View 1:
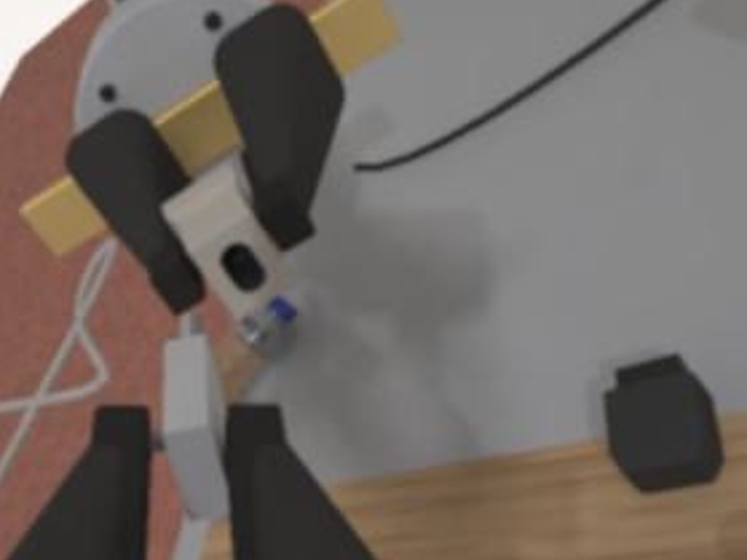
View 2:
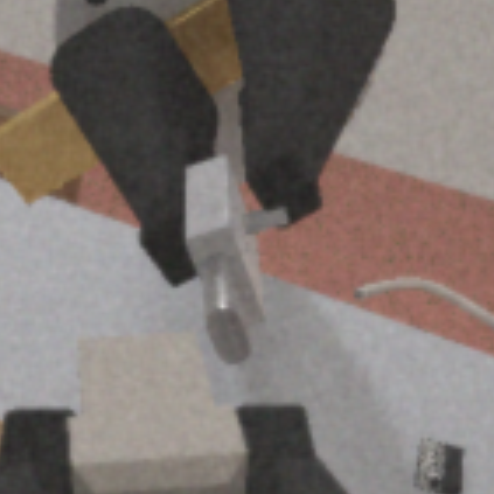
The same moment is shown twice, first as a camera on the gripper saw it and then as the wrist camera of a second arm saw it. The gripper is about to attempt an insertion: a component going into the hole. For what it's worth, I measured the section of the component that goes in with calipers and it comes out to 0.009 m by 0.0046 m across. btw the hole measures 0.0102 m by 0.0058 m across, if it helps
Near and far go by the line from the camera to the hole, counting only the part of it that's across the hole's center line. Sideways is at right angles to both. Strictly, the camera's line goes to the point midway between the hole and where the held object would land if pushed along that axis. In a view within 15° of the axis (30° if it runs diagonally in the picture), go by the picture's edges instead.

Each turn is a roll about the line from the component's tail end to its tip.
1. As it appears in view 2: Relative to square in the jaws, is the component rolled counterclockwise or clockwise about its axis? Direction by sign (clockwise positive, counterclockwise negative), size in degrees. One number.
12.8

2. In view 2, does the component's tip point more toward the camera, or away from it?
toward

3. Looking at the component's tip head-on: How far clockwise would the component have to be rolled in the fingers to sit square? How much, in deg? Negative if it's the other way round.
-12.8
